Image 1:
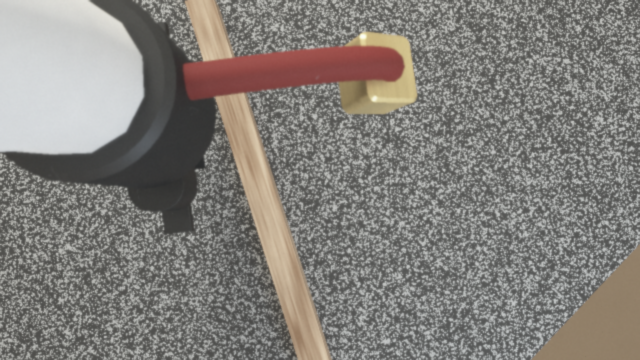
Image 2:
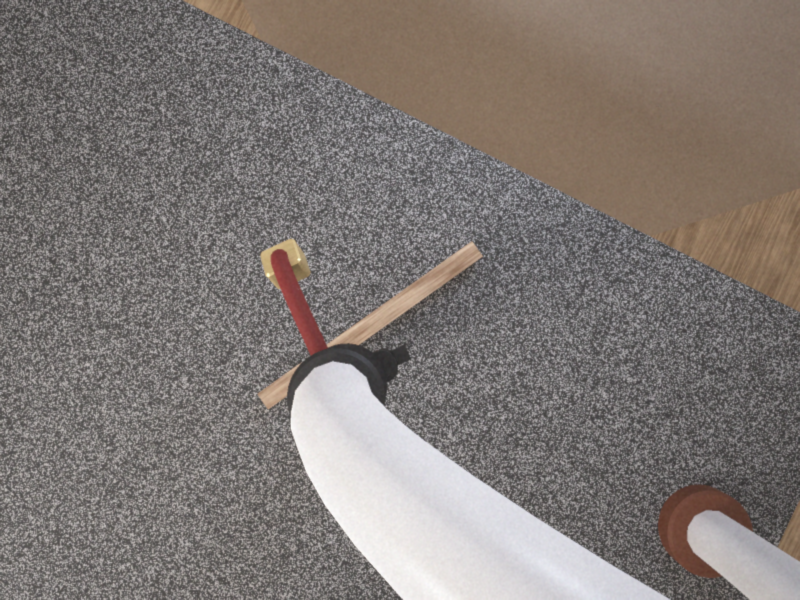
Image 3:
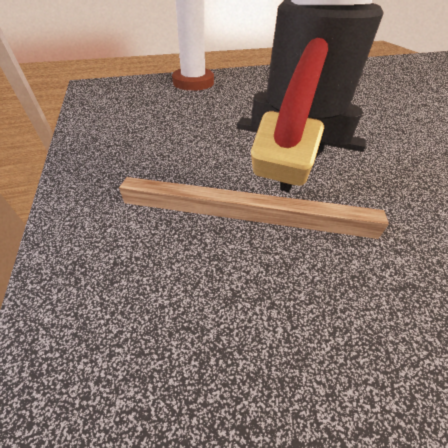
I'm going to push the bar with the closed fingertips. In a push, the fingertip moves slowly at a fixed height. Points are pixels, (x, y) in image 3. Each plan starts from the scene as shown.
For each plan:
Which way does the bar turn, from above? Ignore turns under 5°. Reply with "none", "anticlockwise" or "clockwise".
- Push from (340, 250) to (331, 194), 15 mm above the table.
anticlockwise
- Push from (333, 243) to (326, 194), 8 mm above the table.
anticlockwise
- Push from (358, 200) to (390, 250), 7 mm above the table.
clockwise
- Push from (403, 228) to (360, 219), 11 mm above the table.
none
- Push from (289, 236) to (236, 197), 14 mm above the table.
none
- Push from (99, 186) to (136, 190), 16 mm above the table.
none
